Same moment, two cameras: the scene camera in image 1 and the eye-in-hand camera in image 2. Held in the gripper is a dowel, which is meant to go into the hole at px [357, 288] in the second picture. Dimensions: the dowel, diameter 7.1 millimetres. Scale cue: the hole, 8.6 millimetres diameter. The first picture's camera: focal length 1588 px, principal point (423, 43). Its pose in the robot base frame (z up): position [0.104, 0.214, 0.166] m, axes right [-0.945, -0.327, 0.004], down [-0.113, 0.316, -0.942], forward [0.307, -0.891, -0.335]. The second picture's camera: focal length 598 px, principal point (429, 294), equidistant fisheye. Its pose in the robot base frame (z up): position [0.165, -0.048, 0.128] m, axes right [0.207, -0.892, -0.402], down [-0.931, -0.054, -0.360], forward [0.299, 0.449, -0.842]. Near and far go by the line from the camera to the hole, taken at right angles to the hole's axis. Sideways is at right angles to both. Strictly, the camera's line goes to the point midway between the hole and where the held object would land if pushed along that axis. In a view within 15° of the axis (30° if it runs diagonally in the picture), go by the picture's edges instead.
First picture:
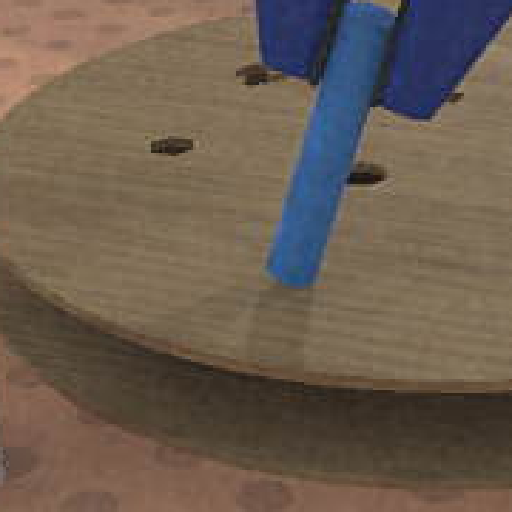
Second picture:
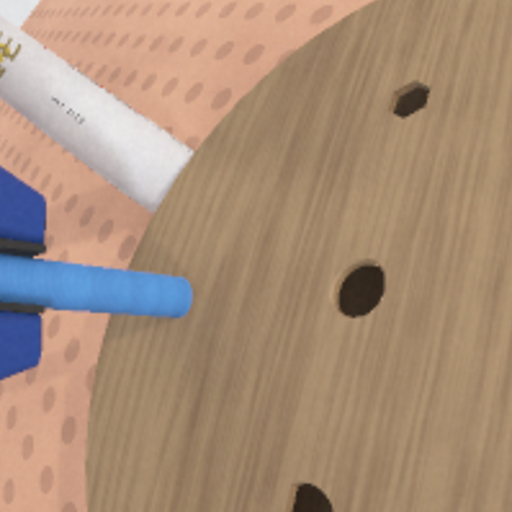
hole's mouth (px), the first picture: (359, 173)
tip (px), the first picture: (291, 271)
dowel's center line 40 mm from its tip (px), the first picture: (369, 18)
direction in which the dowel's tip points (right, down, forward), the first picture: [-0.28, 0.87, 0.40]
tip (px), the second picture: (179, 297)
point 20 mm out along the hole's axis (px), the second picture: (272, 224)
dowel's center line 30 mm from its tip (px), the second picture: (27, 282)
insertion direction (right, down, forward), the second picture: [0.40, 0.36, 0.84]
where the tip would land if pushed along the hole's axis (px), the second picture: (183, 299)
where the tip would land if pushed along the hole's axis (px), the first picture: (291, 278)

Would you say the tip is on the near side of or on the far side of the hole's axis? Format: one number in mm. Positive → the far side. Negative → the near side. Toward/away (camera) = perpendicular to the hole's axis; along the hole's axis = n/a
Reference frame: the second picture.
+33

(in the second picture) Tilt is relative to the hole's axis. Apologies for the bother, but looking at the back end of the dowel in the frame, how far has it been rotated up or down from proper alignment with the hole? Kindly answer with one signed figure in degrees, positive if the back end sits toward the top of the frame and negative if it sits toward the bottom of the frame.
-16°

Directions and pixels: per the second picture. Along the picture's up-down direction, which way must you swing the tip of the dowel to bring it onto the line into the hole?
Downward

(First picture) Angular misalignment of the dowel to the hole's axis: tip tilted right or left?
left

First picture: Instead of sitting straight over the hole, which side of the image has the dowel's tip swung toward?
Left
